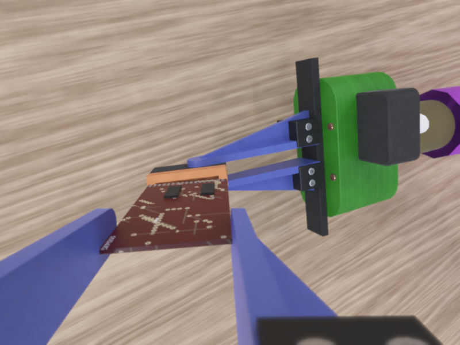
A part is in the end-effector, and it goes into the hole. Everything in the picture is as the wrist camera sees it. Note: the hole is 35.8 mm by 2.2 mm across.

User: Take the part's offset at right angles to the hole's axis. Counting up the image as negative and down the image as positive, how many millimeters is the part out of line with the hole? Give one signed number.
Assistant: -9.6 mm

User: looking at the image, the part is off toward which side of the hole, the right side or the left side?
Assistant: the right side

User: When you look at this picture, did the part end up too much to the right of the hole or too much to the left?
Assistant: right

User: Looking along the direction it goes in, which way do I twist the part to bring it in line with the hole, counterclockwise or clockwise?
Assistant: Twist it 2° counterclockwise.

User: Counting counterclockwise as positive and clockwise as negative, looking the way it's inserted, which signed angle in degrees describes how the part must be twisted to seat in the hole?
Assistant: 2°

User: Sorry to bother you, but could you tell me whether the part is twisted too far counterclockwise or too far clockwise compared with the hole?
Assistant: Clockwise

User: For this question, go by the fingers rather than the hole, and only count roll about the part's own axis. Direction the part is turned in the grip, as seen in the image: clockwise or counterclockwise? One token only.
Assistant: counterclockwise
